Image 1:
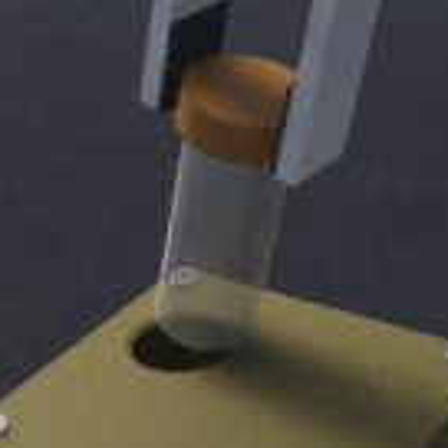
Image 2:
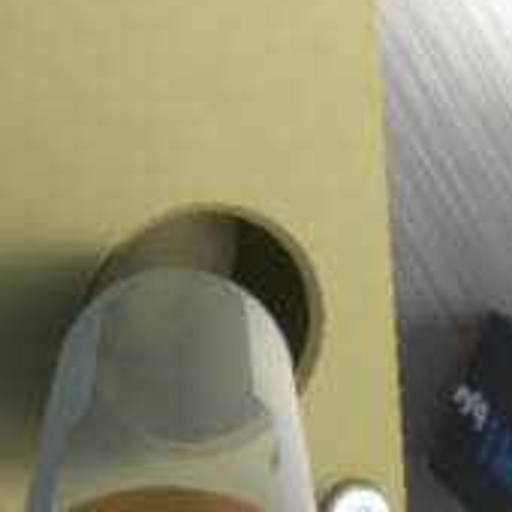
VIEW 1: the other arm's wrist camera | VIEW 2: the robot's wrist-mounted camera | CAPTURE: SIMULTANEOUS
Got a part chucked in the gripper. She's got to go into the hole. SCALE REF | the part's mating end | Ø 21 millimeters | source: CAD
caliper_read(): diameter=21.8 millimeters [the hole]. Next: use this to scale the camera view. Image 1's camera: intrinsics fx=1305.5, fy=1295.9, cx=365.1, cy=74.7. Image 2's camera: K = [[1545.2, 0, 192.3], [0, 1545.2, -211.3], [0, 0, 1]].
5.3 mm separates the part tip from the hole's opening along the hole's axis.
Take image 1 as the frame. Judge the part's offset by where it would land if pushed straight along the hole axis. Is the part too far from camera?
No

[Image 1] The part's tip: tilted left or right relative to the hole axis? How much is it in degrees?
left, 10.6°

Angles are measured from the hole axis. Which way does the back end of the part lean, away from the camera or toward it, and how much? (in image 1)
Toward the camera, 11.0 degrees.
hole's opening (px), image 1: (183, 340)
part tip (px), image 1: (205, 318)
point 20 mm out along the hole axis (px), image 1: (178, 256)
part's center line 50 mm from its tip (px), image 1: (243, 120)
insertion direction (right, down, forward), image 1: [0.00, 0.93, 0.36]
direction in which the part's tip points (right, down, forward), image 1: [-0.21, 0.85, 0.49]
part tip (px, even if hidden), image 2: (174, 382)
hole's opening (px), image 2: (203, 331)
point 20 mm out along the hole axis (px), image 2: (270, 420)
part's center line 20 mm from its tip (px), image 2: (171, 483)
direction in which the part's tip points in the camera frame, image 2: [0.00, 0.00, 1.00]
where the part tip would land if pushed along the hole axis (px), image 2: (160, 359)
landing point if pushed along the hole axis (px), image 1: (206, 340)
